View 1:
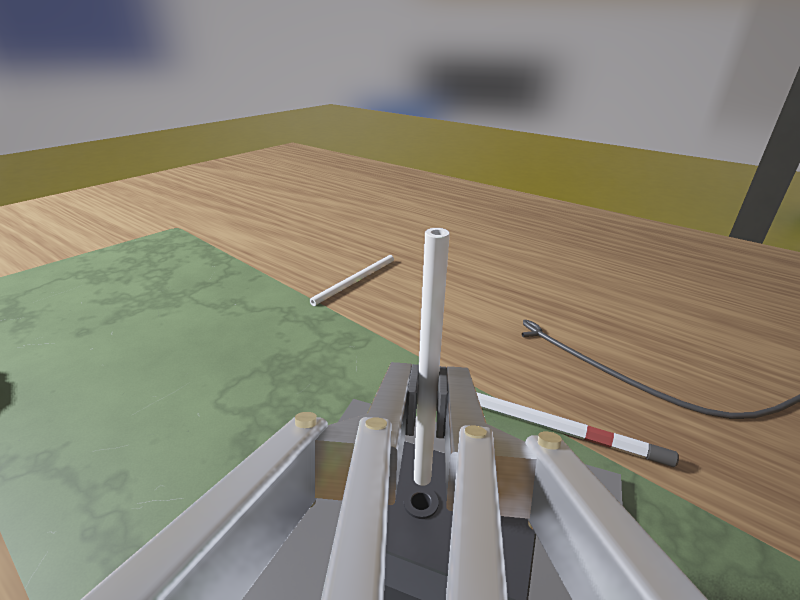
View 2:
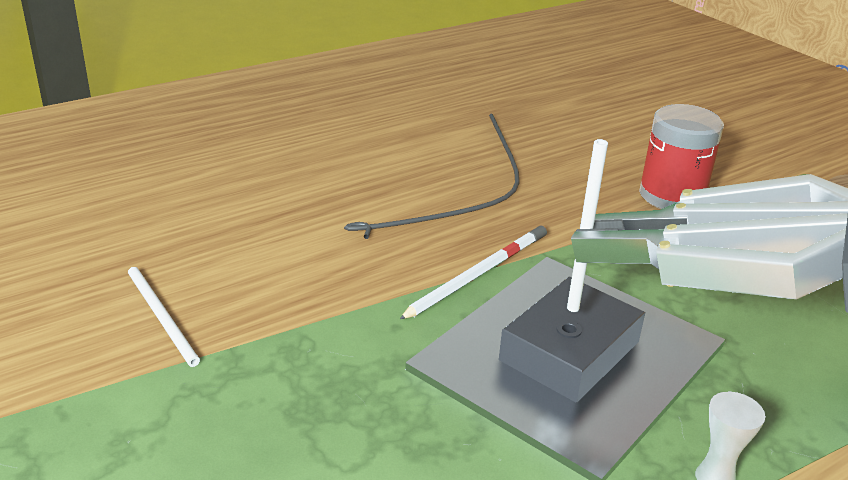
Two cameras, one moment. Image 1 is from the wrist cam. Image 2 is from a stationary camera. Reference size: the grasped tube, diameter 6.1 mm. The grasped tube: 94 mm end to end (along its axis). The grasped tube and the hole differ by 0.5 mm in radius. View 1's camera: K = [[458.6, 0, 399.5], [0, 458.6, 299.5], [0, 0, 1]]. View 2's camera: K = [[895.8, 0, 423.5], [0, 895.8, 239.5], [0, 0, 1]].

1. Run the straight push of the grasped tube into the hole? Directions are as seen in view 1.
Yes. It's lined up and straight, so push it straight in.
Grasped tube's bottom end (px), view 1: (422, 478)
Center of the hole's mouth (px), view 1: (421, 500)
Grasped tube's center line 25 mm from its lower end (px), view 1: (425, 428)
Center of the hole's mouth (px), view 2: (569, 328)
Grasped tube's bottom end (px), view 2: (573, 308)
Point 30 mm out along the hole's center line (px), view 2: (577, 280)
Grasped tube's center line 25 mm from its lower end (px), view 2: (579, 267)
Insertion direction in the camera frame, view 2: [-0.04, 0.84, 0.55]
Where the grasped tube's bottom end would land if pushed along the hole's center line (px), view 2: (569, 328)
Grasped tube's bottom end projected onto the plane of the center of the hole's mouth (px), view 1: (421, 501)
